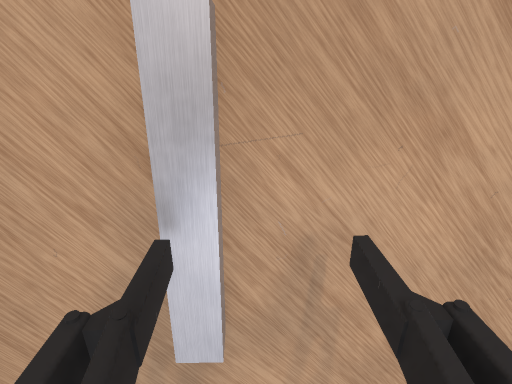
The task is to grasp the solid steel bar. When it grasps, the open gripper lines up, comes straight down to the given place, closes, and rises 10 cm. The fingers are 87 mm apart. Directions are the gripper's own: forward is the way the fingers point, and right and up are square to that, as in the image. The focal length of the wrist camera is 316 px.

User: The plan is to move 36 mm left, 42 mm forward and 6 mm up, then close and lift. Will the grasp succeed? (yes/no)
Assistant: yes

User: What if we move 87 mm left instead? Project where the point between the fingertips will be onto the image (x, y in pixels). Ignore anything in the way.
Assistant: (79, 257)

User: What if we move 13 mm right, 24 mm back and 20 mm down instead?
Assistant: (294, 321)

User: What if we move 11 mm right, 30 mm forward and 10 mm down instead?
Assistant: (278, 236)

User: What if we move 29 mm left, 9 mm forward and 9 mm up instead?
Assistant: (202, 229)
